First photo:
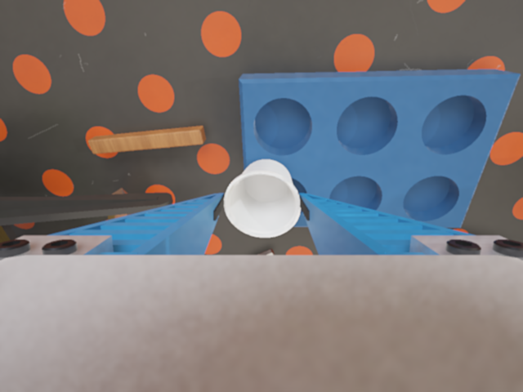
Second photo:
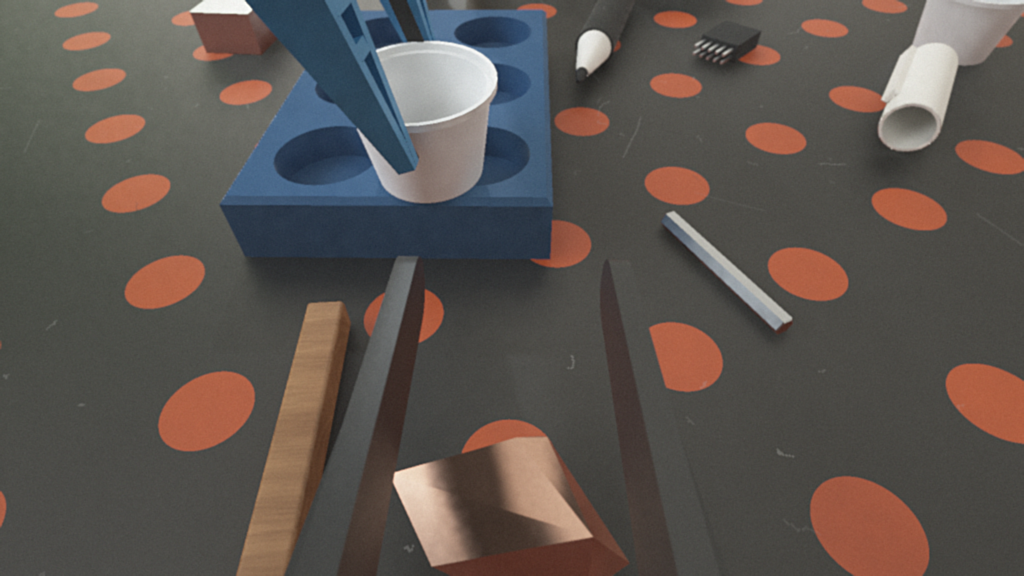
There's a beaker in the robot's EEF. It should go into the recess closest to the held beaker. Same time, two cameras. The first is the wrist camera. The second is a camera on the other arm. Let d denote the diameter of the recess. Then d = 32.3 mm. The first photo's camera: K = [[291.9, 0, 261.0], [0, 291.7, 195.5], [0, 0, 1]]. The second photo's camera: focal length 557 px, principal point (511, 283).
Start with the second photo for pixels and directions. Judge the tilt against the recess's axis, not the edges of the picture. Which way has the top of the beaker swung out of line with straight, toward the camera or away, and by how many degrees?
Toward the camera, 3°

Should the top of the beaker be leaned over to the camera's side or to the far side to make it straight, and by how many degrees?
To the far side, 3 degrees.

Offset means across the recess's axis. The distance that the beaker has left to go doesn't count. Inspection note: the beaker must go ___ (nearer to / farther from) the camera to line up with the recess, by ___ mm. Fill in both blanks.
Farther from, 7.2 mm

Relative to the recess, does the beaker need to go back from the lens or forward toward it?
Back from the lens, 7.2 mm.

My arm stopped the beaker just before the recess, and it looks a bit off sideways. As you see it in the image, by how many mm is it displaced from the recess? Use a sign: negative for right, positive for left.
+13.9 mm

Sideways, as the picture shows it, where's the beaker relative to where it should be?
Too far left
